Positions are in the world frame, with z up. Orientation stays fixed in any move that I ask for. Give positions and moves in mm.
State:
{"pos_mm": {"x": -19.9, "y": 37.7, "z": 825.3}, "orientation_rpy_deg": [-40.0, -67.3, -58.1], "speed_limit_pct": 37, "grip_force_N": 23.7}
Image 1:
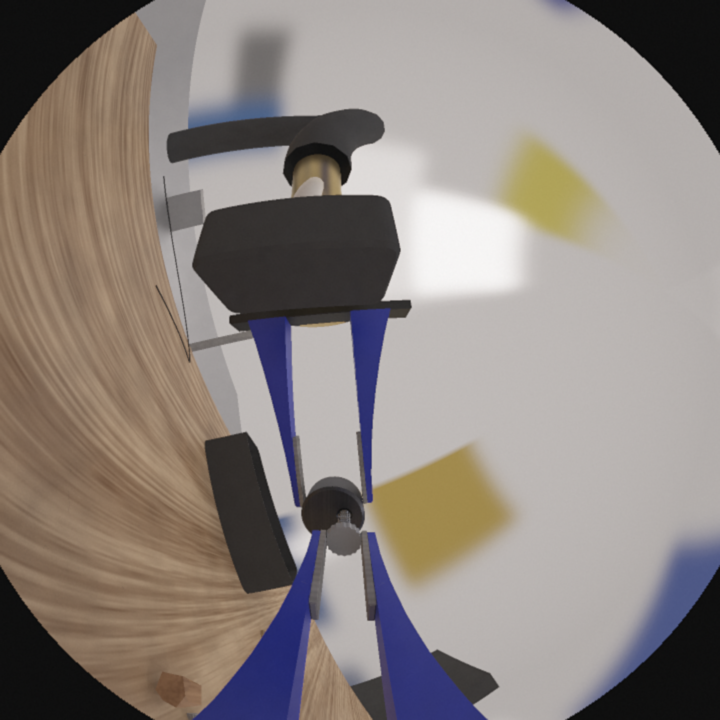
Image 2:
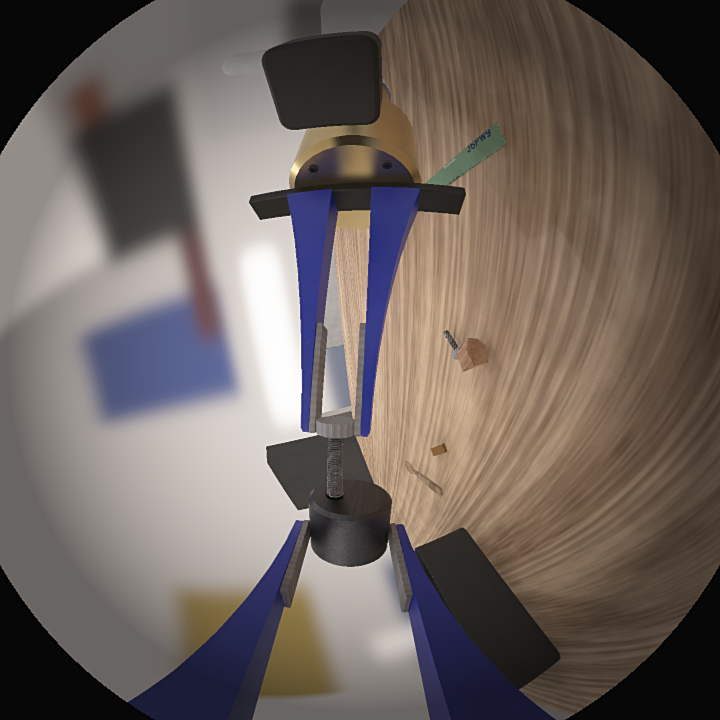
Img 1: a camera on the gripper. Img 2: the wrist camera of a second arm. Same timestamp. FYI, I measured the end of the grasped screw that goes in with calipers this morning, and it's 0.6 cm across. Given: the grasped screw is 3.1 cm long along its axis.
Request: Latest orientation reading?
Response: [-40.0, -67.3, -58.1]
